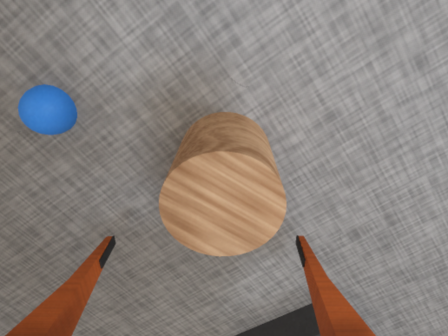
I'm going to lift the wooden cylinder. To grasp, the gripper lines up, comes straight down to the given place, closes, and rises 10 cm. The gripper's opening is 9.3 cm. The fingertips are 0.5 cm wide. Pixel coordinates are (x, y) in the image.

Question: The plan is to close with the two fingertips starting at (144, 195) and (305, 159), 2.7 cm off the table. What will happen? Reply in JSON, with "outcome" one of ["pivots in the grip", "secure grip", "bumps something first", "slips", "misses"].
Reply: {"outcome": "secure grip"}
